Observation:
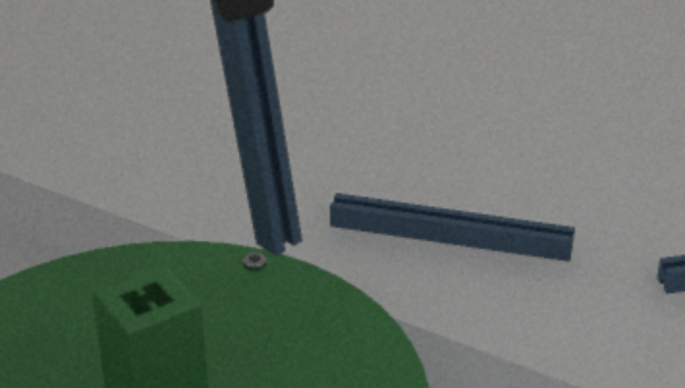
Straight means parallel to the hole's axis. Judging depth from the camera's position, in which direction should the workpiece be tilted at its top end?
Toward the camera's position
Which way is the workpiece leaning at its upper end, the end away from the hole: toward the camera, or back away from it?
Back away from it
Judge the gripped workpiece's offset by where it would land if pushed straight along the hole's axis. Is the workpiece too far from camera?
Yes
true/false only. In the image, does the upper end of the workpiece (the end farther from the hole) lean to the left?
true
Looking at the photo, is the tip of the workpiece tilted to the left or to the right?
To the right.
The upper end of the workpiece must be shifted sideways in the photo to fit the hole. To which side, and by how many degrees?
Right, 6°
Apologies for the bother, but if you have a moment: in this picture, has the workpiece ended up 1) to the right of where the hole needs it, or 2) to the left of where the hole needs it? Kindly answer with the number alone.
1
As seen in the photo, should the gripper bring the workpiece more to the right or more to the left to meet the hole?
It should bring it more to the left.
